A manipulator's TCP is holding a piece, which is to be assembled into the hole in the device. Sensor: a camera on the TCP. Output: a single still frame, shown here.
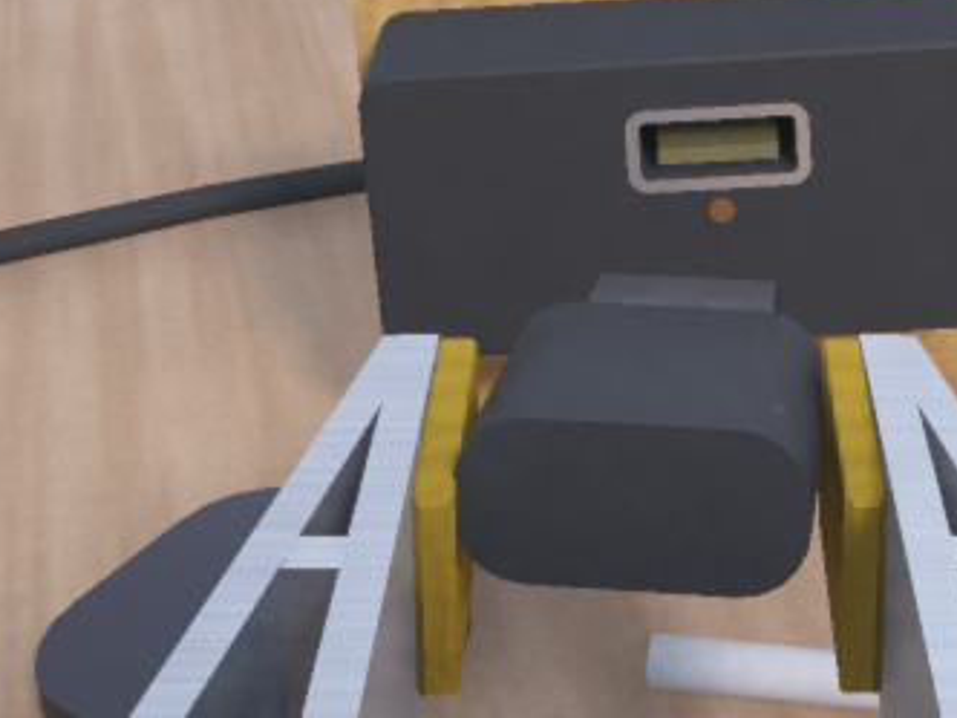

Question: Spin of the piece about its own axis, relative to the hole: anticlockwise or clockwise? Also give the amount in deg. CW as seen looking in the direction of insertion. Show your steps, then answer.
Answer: Across its leading end, its midline runs from [597, 305] to [780, 314]
Matched to the hole, that would run from [597, 311] to [780, 308]
So it's rolled about 4° clockwise
Final answer: 4° clockwise

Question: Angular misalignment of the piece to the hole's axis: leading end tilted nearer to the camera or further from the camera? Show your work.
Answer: Leading end at [688, 310]
30 mm back along its center line: [632, 499]
If it were straight, that would be at [699, 625]
The difference has a component of 117.3 px nearer to the camera
At about 16.98 px/mm, that's 117.3 / 16.98 = 6.9 mm
Its back end leans asin(6.9 / 30) = 13° that way, so its leading end points further from the camera
Final answer: Further

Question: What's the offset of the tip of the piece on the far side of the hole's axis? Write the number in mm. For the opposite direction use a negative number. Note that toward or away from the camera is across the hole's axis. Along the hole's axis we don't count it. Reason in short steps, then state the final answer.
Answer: Leading end at [688, 310], hole at [718, 147]
Gap along the axis ≈ 29.0 mm
Pushed straight in, it lands at [681, 112]
Its miss has a component of 37.0 px nearer to the camera
Scale that way ≈ 11.58 px/mm
Offset = 37.0 / 11.58 = 3.2 mm
Final answer: -3.2

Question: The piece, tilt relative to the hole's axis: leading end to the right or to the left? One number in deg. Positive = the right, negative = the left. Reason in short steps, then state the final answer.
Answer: Leading end at [688, 310]
30 mm back along its center line: [632, 499]
If it were straight, that would be at [699, 625]
The difference has a component of 59.9 px to the left
At about 19.58 px/mm, that's 59.9 / 19.58 = 3.1 mm
Its back end leans asin(3.1 / 30) = 6° that way, so its leading end points to the right
Final answer: 6
